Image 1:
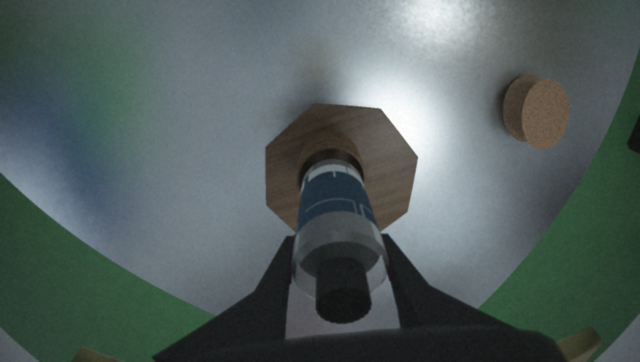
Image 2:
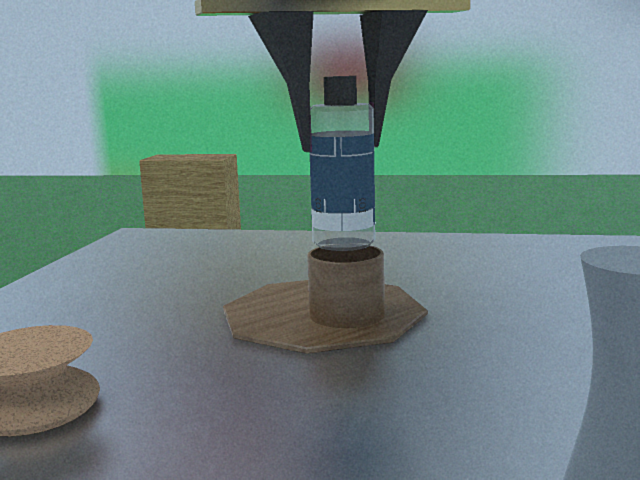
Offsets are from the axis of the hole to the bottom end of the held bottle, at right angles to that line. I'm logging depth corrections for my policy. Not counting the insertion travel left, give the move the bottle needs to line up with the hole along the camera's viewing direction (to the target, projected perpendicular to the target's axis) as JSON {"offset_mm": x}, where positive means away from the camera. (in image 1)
{"offset_mm": -1.5}

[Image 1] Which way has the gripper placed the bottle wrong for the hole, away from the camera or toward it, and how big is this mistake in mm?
Away from the camera, 1.5 mm.
